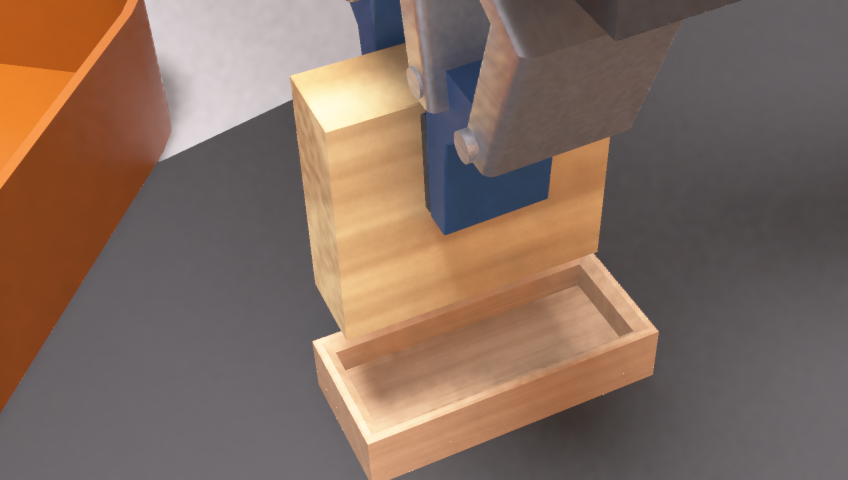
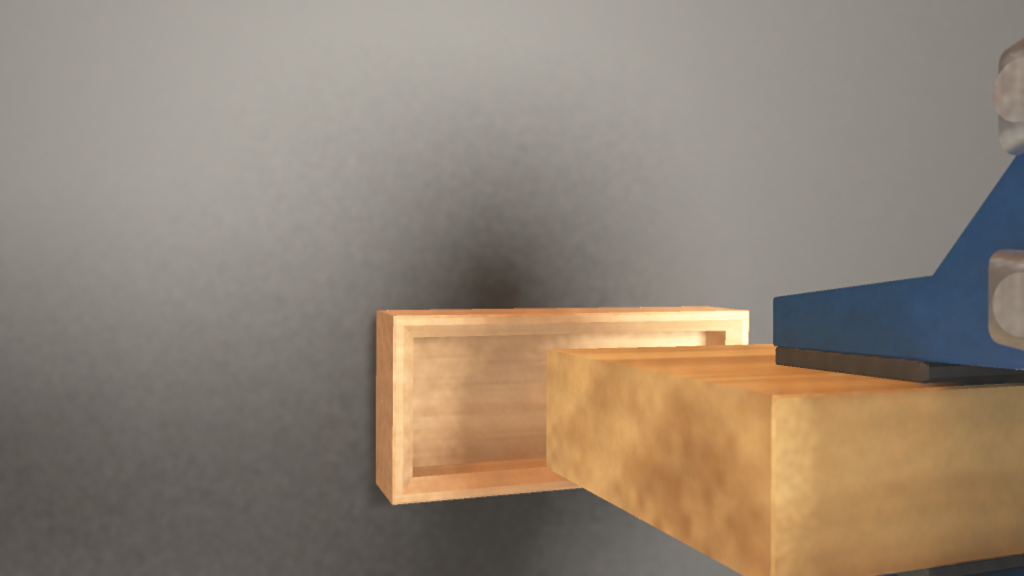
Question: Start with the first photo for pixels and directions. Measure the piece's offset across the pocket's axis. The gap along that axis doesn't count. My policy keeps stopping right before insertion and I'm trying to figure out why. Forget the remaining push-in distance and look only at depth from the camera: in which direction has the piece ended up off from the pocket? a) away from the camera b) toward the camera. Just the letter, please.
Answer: b

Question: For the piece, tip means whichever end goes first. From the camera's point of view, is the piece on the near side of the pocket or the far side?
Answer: The near side.

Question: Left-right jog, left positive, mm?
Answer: -5 mm
